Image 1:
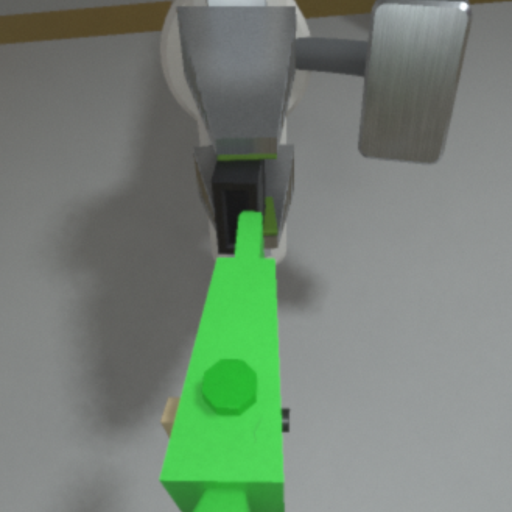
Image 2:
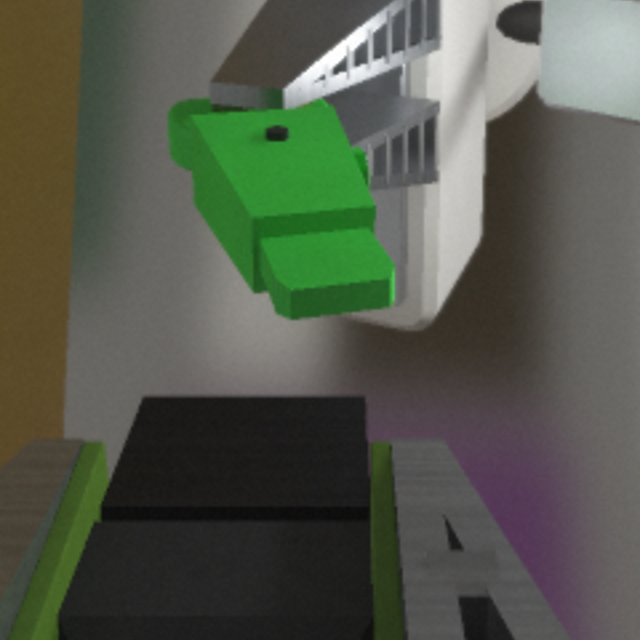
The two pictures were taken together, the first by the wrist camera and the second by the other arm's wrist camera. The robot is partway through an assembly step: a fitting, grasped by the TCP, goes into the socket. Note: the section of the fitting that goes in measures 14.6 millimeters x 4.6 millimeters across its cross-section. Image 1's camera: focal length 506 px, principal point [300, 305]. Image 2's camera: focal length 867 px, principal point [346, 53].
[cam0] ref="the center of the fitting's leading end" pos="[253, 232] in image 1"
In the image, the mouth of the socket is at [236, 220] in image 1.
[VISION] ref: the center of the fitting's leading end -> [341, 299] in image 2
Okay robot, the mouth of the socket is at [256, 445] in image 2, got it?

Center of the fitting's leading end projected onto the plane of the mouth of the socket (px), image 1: [259, 191]
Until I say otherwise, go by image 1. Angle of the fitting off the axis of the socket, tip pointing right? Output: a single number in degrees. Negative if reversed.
-2.8
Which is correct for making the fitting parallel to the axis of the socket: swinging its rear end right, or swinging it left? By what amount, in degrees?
Left, 2.8 deg
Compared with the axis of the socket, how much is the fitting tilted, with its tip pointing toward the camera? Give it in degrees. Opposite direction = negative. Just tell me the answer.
14.4
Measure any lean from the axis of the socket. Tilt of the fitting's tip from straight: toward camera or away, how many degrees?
Toward, 14.4°
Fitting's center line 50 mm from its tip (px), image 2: [269, 164]
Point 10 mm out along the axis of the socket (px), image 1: [232, 242]
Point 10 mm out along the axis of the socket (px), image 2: [265, 386]
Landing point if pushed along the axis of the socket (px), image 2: [340, 391]
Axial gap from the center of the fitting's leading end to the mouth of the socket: 19 mm
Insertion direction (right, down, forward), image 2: [0.00, 0.20, -0.98]
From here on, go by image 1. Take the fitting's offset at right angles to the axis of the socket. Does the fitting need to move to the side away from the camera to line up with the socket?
Yes
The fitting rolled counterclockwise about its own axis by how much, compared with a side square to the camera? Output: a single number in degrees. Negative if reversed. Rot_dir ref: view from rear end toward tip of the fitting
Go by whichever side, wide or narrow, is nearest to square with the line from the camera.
6.5
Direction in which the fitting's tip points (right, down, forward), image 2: [0.25, 0.19, -0.95]
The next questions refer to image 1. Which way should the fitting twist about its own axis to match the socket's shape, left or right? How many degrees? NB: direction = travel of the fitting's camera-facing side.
0.0 deg
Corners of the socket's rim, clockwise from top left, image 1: [224, 192], [245, 193], [248, 246], [228, 245]
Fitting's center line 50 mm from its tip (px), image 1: [233, 466]
